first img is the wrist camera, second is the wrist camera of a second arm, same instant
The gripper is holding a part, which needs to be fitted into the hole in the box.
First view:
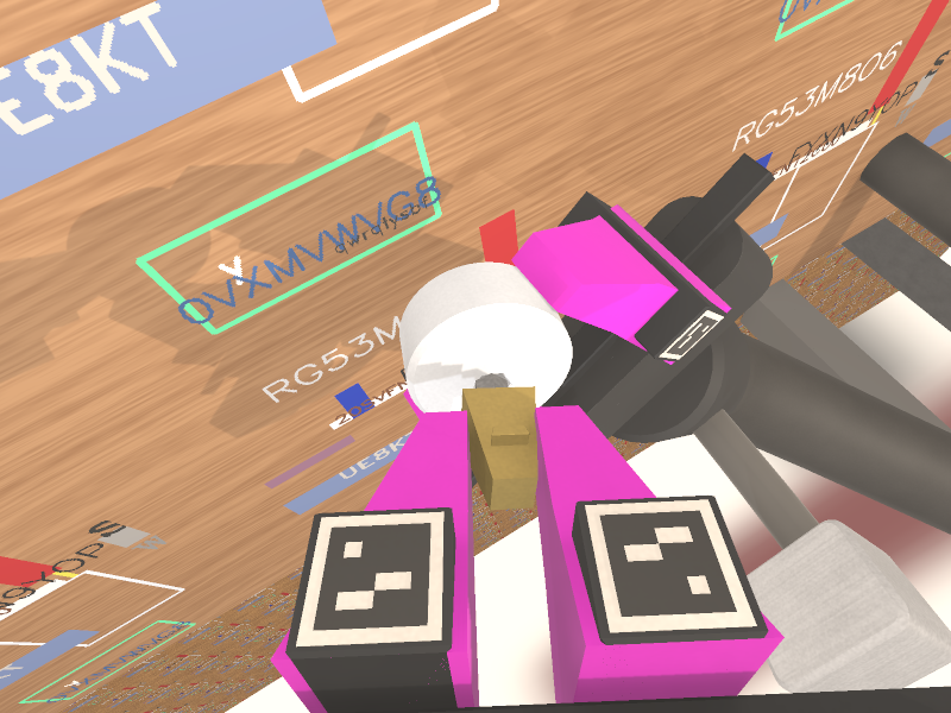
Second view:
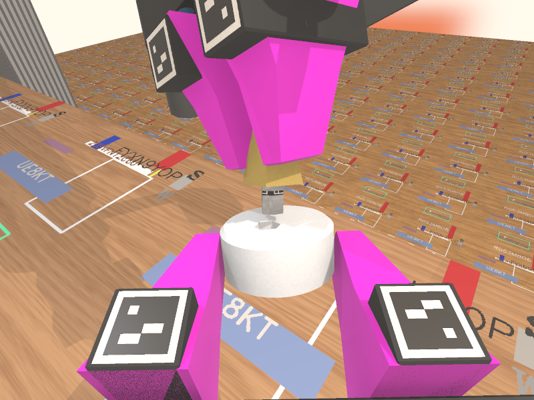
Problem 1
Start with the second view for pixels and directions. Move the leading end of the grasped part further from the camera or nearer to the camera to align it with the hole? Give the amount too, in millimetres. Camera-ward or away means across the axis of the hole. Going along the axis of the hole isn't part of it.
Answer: 2.9 mm nearer
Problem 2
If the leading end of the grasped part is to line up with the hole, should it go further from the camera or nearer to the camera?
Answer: Nearer
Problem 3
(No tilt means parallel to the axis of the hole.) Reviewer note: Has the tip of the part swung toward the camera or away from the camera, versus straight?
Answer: The tip has swung 9° toward the camera.
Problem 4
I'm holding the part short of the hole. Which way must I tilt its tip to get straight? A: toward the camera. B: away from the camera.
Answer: B
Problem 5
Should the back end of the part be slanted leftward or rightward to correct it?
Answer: It should be slanted leftward.
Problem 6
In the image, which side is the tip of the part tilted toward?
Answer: Left
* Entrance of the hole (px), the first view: [491, 387]
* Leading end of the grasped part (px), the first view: [490, 386]
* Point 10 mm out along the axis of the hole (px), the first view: [502, 421]
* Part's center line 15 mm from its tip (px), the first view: [500, 435]
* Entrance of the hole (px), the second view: [267, 224]
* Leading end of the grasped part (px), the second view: [272, 212]
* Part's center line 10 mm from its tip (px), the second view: [272, 181]
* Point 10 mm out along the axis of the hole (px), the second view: [264, 194]
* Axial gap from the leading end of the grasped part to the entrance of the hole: 2.8 mm
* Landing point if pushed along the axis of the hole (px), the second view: [273, 221]
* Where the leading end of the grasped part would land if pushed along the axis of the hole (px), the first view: [487, 377]
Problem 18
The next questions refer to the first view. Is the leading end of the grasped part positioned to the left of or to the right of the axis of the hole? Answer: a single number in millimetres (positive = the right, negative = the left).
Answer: -0.3
